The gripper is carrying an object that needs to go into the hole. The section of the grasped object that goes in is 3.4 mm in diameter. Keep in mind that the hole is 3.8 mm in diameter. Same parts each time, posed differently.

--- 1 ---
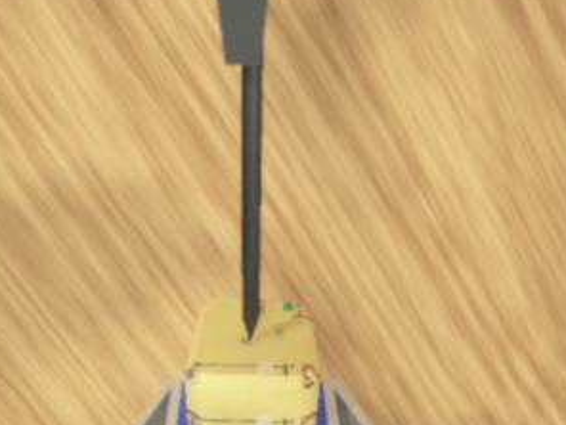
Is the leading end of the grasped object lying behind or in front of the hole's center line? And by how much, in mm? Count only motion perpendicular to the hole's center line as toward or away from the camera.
0.1 mm in front

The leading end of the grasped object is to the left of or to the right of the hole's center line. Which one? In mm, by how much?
0.1 mm right

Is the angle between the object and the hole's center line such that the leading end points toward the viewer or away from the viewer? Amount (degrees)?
0.1° away

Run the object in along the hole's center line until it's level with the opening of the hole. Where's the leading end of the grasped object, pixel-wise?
[250, 340]

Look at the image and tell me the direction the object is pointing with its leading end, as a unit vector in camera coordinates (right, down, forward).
[-0.01, 0.90, 0.43]

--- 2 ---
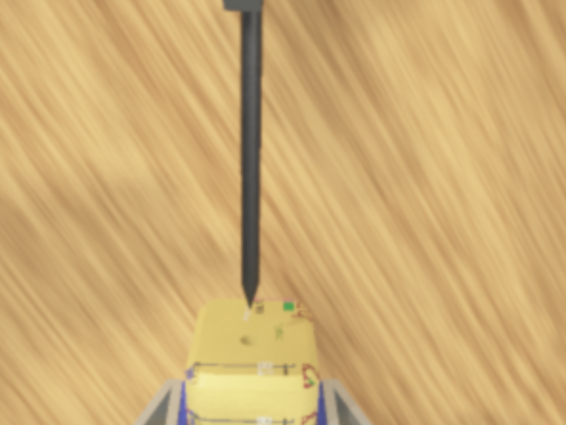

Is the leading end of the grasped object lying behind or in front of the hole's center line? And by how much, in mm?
0.0 mm

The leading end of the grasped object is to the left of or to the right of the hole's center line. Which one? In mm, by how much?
0.0 mm

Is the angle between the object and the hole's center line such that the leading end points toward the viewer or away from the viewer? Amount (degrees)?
0.0°

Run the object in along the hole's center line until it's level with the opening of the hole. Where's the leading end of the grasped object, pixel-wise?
[249, 340]

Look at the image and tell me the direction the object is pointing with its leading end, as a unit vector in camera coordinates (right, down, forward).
[-0.01, 0.90, 0.43]
